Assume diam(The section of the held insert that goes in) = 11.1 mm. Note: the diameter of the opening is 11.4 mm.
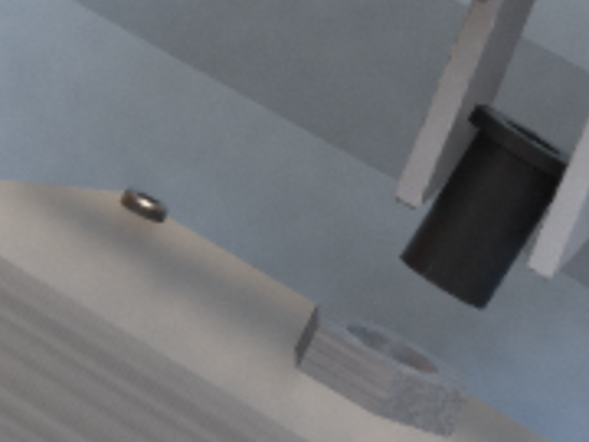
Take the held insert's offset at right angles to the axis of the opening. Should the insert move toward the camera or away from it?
toward
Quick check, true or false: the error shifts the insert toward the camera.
False
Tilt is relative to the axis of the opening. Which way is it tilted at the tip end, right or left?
left
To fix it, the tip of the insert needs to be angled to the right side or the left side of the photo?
It needs to be angled to the right side.
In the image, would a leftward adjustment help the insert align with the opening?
Yes
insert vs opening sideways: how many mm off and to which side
2 mm, right
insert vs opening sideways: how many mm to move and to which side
2 mm, left
